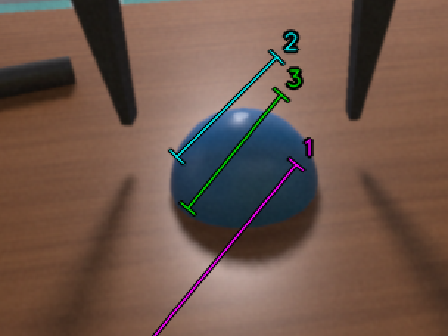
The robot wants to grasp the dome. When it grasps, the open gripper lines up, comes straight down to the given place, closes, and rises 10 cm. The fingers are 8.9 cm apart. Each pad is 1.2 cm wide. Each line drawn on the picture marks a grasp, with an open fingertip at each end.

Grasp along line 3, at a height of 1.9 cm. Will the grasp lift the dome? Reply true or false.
false
